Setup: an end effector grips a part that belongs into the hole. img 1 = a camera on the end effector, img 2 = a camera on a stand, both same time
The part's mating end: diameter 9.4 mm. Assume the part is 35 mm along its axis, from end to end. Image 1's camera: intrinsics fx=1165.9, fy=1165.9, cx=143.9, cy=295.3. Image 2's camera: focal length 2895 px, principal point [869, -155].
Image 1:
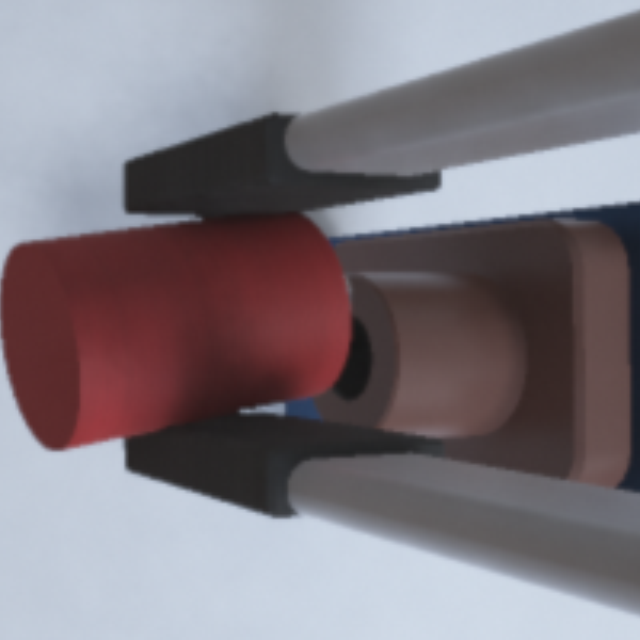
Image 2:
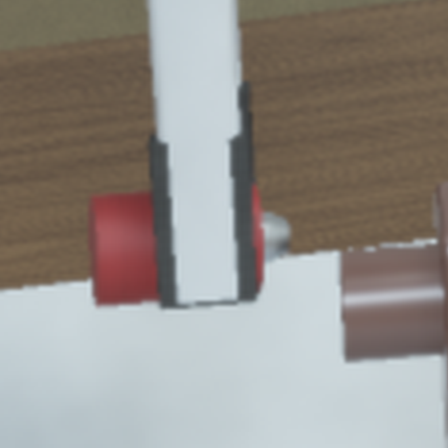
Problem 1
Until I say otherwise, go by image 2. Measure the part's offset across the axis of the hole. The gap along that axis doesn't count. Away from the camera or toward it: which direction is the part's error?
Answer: Away from the camera.
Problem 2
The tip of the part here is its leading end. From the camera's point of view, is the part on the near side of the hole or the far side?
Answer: The far side.
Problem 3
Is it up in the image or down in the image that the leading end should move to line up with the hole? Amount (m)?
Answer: Down, 0.014 m
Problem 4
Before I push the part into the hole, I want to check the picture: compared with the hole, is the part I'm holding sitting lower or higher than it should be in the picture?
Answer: higher
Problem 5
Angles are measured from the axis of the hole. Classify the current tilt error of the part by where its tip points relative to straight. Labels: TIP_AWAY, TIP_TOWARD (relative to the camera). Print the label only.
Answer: TIP_AWAY
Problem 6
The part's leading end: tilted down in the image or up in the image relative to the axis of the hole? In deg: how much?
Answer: 0°
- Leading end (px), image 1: [335, 295]
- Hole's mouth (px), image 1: [347, 357]
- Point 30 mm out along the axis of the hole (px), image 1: [113, 362]
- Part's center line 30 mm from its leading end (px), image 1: [80, 339]
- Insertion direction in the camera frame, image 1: [0.92, 0.00, 0.39]
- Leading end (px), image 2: [287, 236]
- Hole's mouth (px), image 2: [341, 307]
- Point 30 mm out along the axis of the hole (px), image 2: [172, 320]
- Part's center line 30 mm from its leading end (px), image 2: [119, 249]
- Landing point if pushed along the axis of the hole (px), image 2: [337, 232]
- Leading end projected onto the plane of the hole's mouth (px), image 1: [405, 295]
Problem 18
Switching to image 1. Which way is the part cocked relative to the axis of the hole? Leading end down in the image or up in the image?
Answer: Up
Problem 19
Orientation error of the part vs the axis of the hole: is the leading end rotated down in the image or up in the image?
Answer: Up
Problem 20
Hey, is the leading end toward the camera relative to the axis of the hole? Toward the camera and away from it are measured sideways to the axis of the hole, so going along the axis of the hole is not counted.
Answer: Yes
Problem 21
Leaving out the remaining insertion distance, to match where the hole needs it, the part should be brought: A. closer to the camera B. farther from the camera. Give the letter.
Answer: B
